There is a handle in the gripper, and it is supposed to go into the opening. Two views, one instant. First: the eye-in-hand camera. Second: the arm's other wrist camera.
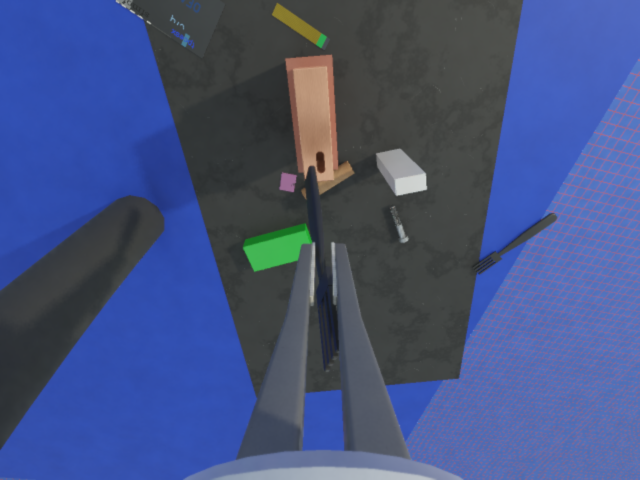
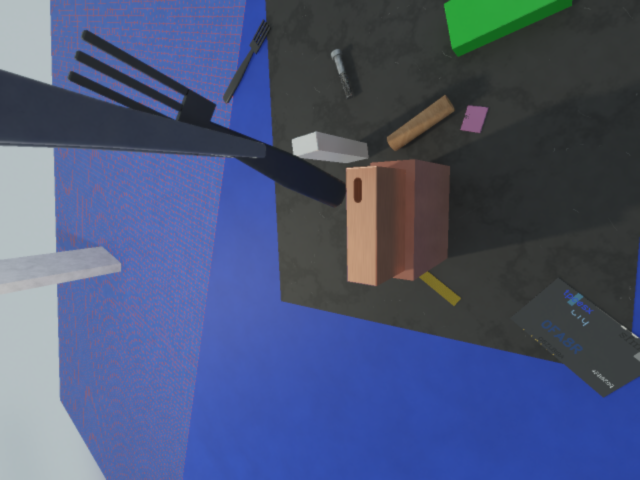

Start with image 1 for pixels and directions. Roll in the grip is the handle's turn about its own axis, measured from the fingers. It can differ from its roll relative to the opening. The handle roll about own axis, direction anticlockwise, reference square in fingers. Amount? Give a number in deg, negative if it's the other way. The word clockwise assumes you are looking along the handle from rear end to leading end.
-14
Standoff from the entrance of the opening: 31 mm
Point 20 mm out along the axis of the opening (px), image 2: x=341, y=190
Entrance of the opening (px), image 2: x=357, y=190
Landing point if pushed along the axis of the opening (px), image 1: x=309, y=158
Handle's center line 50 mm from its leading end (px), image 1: x=316, y=225
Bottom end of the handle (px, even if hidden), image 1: x=309, y=171
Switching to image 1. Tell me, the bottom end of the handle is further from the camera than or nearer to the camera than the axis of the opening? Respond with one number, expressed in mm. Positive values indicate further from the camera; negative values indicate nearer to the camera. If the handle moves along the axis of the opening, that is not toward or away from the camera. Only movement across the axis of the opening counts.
-3
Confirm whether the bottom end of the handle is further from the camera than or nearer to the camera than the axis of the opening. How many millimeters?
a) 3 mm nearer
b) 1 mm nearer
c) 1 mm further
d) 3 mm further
a
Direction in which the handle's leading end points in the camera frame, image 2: [0.60, 0.18, 0.78]
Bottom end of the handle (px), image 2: x=342, y=196
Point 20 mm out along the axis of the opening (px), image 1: x=321, y=170
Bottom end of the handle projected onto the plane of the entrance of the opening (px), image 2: x=368, y=195
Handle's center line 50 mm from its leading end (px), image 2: x=278, y=165
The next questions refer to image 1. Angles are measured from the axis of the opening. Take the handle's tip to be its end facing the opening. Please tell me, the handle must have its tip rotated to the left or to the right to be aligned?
To the right.
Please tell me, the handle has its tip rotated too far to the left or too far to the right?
Too far to the left.
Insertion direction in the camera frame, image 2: [0.58, -0.12, 0.81]
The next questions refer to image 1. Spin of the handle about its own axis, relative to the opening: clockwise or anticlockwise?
Clockwise
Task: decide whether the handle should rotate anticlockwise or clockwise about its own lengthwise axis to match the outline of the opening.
Anticlockwise
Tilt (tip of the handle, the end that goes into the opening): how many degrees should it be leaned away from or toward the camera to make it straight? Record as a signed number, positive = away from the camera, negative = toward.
17°
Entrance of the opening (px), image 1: x=320, y=162
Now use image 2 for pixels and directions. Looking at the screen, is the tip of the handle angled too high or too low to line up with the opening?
Too low
